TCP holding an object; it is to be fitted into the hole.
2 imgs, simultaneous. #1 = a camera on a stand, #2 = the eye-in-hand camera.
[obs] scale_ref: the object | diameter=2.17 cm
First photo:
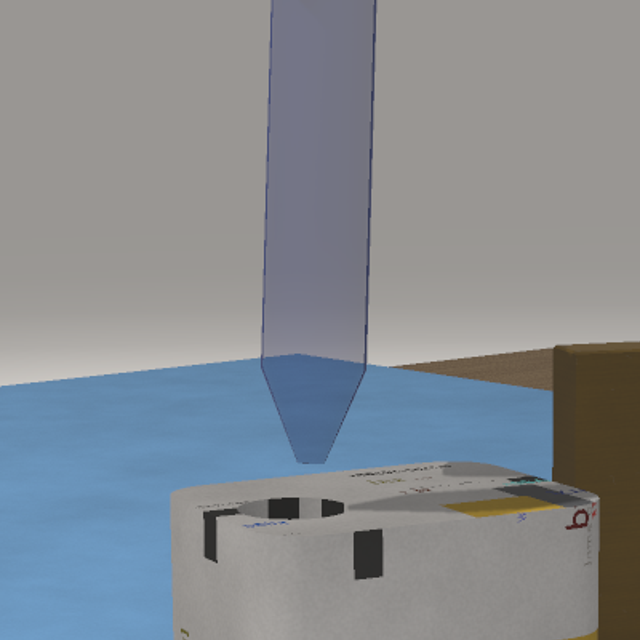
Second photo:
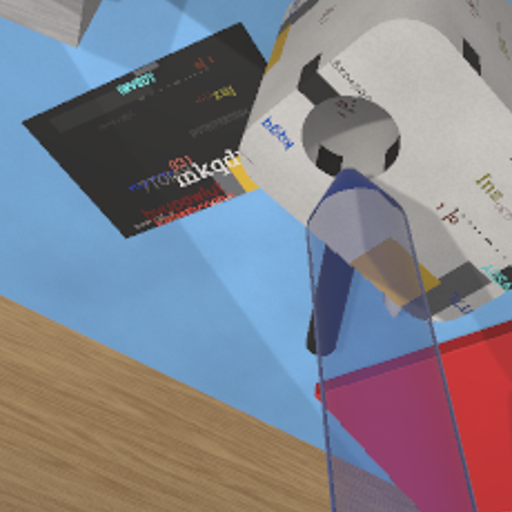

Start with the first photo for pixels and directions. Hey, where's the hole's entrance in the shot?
(293, 508)
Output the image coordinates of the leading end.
(310, 463)
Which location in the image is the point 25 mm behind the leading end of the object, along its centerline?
(314, 342)
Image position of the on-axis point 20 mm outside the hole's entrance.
(291, 412)
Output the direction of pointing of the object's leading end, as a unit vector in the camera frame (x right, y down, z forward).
[-0.03, 1.00, -0.01]
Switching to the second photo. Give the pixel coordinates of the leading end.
(348, 177)
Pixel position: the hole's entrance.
(351, 140)
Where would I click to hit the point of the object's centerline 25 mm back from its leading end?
(360, 246)
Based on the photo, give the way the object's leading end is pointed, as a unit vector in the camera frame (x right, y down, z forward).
[-0.16, -0.67, 0.72]
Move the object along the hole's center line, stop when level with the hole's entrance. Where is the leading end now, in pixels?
(352, 154)
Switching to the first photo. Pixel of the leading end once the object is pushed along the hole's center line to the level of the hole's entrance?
(311, 508)
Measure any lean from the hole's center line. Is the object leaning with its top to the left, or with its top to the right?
Top to the right
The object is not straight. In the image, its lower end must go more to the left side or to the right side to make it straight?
right
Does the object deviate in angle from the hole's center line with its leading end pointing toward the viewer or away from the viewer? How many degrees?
10.5° toward
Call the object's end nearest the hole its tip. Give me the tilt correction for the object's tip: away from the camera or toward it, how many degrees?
Away from the camera, 10.5°
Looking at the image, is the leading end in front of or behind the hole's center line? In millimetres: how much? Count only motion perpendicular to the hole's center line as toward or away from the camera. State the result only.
0.8 mm in front
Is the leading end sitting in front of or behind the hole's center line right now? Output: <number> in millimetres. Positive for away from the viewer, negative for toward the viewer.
-0.8
